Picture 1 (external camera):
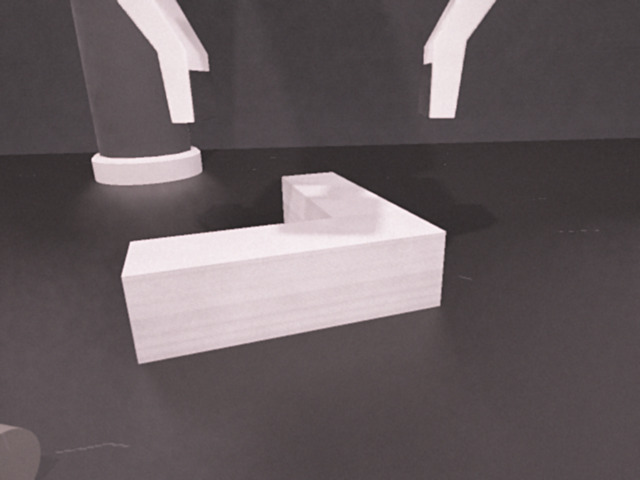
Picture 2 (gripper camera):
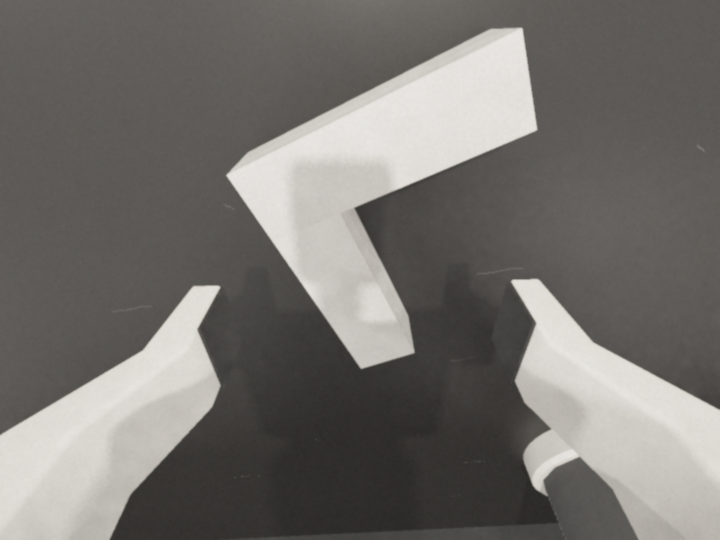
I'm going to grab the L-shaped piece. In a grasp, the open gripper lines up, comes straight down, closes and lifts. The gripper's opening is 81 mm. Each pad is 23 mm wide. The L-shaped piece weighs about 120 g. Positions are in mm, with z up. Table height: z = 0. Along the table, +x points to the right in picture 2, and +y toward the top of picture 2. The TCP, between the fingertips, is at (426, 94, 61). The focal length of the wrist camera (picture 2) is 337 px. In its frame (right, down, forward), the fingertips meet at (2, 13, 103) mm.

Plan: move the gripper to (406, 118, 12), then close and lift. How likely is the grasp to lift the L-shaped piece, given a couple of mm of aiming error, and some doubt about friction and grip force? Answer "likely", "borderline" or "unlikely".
unlikely

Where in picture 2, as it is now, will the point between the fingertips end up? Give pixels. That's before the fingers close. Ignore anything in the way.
(310, 179)

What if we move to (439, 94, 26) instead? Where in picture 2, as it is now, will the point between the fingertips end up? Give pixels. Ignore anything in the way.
(396, 252)

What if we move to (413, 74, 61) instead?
(327, 357)

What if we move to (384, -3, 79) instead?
(266, 510)

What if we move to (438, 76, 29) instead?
(392, 294)

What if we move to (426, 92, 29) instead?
(363, 262)

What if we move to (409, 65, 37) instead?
(322, 326)

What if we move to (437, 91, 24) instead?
(390, 255)

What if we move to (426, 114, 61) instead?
(366, 258)
